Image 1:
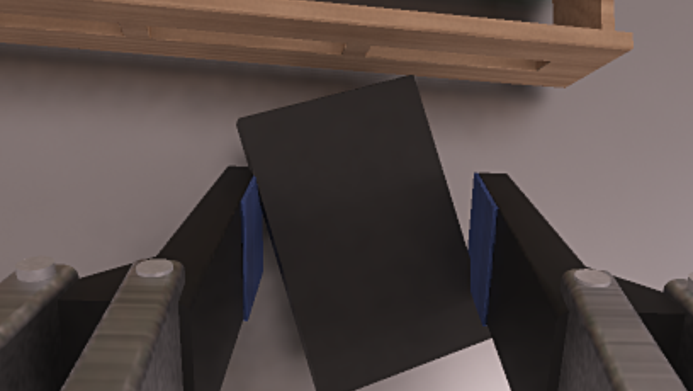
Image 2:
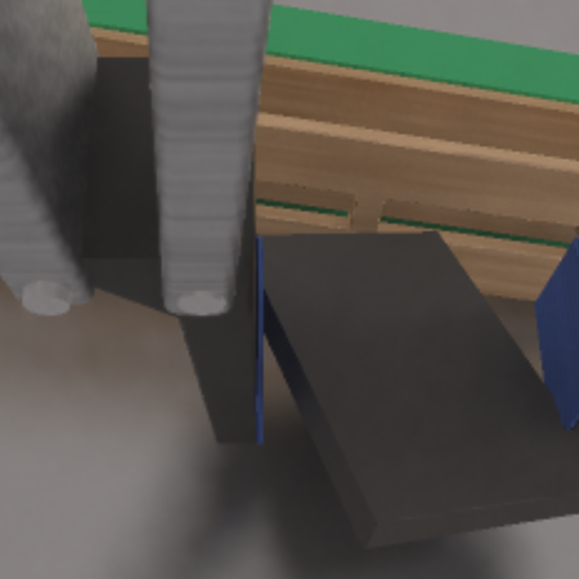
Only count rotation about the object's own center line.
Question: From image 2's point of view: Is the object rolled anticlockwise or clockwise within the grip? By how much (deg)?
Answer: Clockwise, 14°
